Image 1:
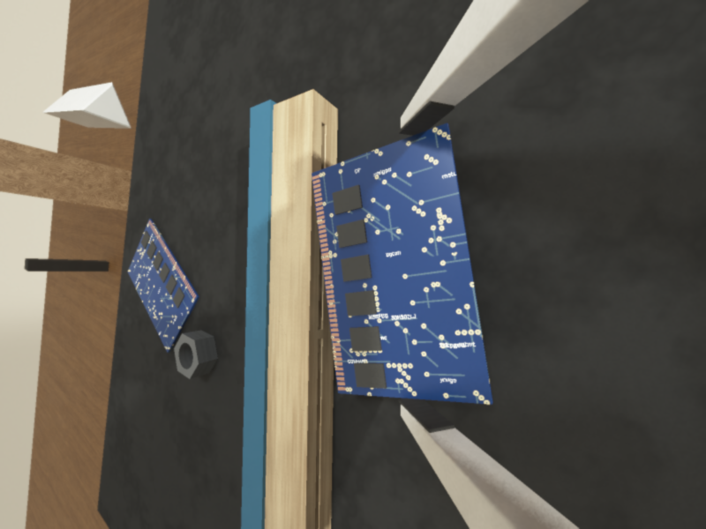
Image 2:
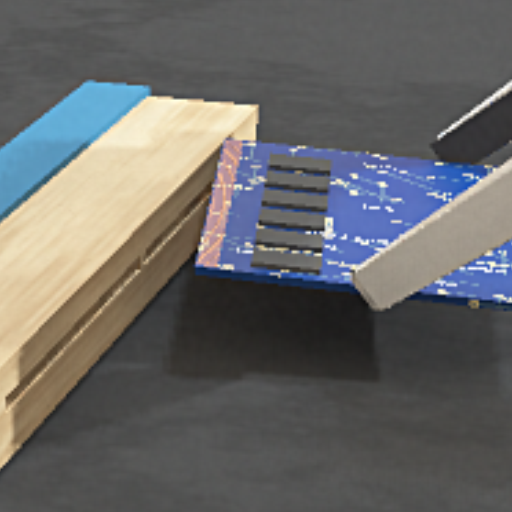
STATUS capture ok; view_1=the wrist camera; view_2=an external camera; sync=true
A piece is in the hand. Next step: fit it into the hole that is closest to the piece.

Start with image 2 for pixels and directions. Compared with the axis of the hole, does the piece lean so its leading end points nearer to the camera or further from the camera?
nearer

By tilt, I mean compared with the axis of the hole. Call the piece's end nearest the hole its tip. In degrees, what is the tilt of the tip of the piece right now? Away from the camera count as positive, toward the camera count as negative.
-9°

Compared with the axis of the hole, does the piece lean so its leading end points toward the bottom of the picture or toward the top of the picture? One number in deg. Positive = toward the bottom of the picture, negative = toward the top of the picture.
0

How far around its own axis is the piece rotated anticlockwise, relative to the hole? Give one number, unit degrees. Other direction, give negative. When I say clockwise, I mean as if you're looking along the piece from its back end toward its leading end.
1

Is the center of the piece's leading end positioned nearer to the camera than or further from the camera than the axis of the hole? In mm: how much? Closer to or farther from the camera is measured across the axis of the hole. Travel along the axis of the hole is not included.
26 mm nearer
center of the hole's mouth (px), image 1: [322, 225]
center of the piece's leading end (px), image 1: [325, 280]
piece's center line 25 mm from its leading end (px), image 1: [378, 272]
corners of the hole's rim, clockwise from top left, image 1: [322, 125], [325, 128], [322, 325], [318, 326]
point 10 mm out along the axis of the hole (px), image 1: [340, 224]
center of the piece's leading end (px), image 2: [209, 201]
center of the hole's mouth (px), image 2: [198, 201]
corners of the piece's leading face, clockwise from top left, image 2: [223, 141], [222, 148], [194, 270], [195, 262]
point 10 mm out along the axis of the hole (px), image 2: [246, 206]
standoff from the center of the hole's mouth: 7 mm
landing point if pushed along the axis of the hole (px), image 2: [174, 197]
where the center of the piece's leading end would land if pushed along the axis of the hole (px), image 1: [312, 279]

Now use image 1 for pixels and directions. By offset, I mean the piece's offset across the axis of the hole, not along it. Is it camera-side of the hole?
Yes.
